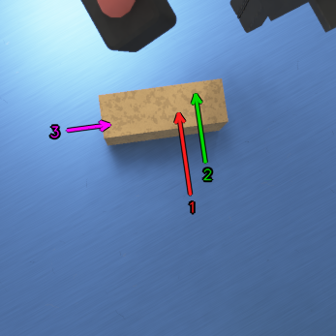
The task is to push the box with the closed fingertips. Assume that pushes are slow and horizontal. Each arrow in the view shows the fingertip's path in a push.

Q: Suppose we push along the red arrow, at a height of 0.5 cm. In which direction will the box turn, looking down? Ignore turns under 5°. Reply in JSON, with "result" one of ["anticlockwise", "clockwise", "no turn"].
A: {"result": "anticlockwise"}
